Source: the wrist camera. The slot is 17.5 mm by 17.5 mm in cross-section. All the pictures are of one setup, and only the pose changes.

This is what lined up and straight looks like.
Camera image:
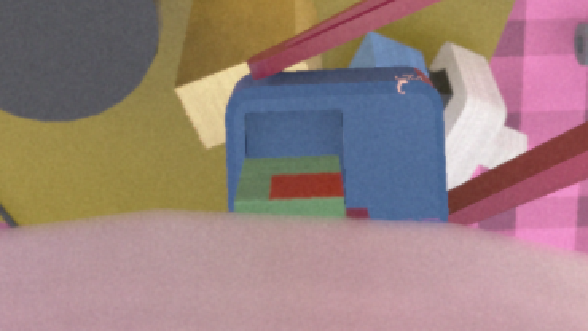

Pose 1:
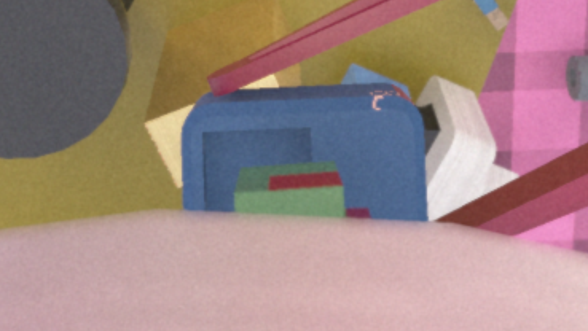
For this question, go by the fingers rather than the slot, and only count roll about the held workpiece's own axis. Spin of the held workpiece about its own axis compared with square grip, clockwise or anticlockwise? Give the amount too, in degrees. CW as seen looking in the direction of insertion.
anticlockwise, 1°
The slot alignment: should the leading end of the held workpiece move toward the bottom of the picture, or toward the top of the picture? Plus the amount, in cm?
up, 0.24 cm
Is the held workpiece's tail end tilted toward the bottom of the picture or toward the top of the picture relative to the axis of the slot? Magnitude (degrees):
up, 4°
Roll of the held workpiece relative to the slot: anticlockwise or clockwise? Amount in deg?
anticlockwise, 1°
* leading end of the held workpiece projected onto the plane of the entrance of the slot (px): (290, 200)
